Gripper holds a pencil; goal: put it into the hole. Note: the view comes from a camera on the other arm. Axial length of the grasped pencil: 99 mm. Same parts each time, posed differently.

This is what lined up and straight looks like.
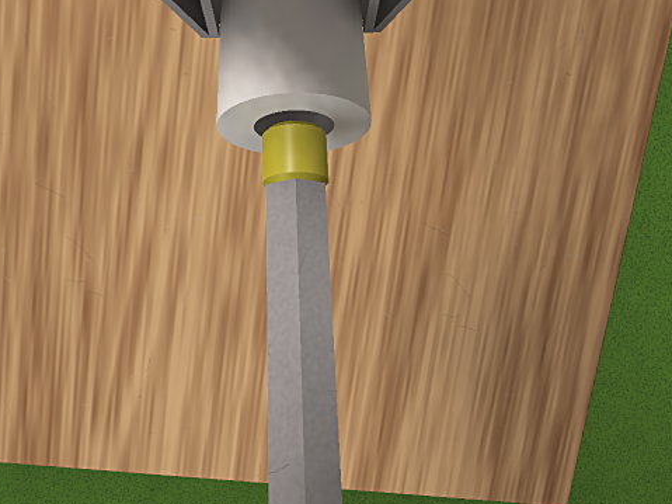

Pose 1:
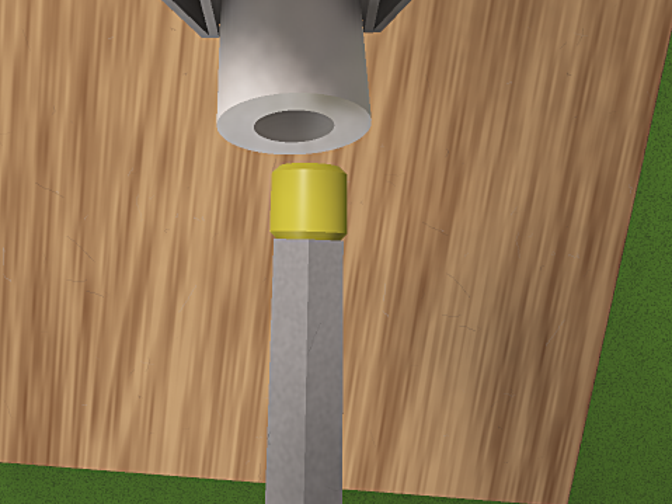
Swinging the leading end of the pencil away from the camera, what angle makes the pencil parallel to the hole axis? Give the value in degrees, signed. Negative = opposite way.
11.8
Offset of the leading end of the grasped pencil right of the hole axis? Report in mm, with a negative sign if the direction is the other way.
2
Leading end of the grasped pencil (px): (309, 167)
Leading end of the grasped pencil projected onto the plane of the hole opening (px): (306, 94)

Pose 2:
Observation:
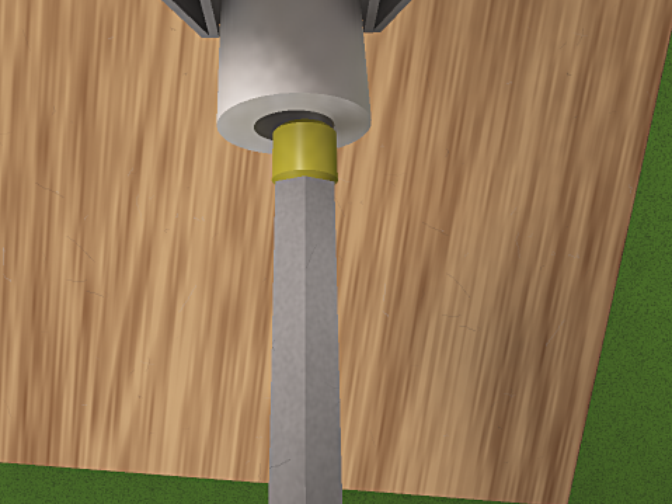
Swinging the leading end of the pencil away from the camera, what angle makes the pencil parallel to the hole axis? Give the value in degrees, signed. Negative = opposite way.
-0.5
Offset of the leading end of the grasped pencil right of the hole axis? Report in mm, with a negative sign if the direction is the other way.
2
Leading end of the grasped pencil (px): (304, 129)
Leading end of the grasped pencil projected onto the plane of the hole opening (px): (304, 127)

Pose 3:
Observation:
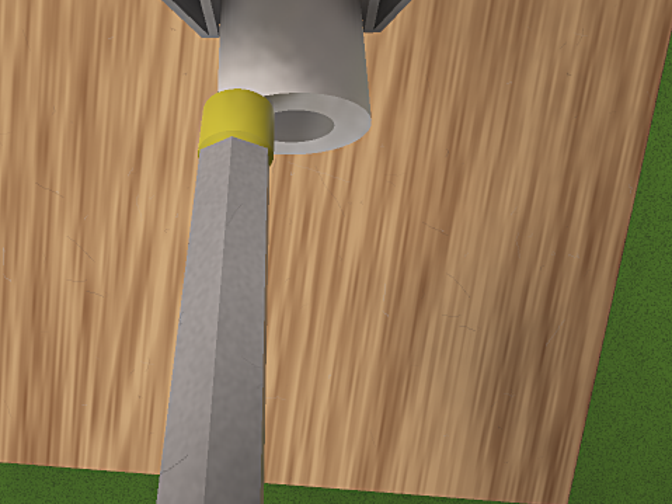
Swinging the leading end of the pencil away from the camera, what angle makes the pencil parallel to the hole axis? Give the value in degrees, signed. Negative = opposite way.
-18.5
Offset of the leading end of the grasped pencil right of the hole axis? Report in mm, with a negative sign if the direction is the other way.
-9
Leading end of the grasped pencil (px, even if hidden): (239, 109)
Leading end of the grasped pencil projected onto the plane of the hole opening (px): (239, 100)

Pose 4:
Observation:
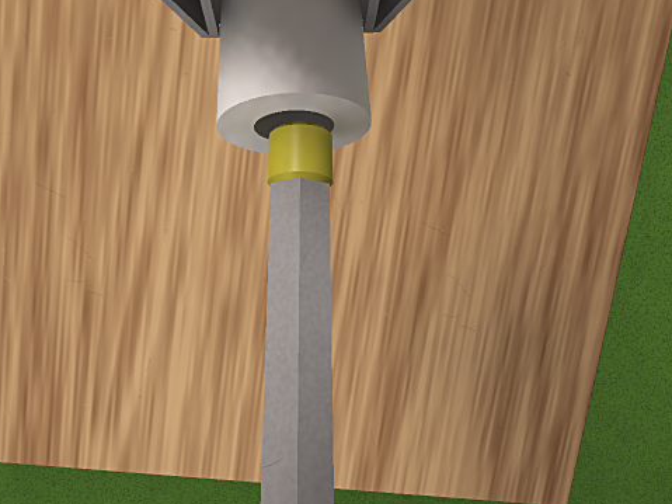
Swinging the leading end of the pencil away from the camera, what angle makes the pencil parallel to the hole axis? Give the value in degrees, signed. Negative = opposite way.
-1.0
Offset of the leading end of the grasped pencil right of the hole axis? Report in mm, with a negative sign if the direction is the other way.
1
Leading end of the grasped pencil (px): (300, 131)
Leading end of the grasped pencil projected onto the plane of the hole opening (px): (300, 130)

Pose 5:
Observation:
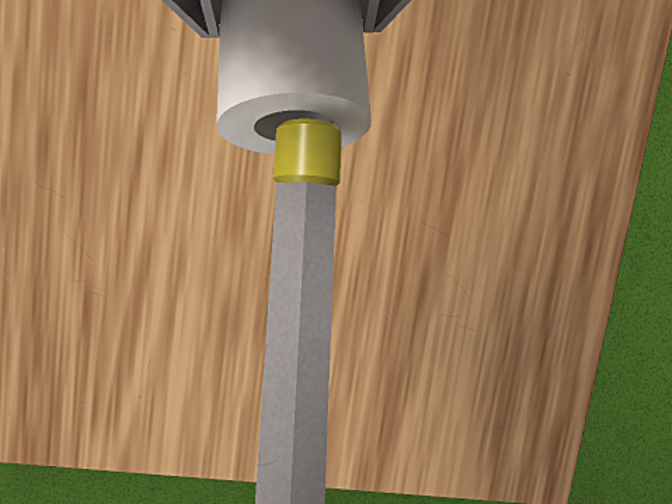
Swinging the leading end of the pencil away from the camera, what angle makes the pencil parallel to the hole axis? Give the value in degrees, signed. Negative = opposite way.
8.8
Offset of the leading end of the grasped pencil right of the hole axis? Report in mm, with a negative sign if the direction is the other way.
2
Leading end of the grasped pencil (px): (309, 125)
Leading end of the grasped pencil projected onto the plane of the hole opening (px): (309, 120)

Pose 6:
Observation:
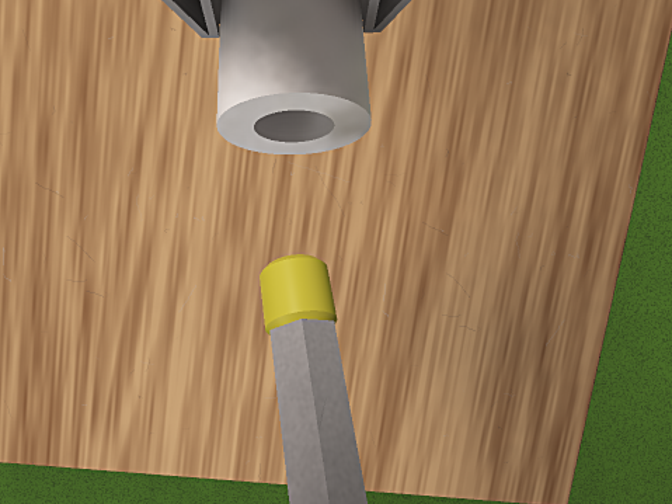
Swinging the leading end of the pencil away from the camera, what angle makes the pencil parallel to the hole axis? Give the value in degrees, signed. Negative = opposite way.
-13.6
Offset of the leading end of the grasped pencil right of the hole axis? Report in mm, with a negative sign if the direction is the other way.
-1
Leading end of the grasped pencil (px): (292, 267)
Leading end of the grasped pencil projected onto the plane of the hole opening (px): (289, 135)
